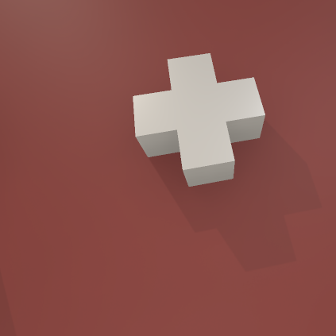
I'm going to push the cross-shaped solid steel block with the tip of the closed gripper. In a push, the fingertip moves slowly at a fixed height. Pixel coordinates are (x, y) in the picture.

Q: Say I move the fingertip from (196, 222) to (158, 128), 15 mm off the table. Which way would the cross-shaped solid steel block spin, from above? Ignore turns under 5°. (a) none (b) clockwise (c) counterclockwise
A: b
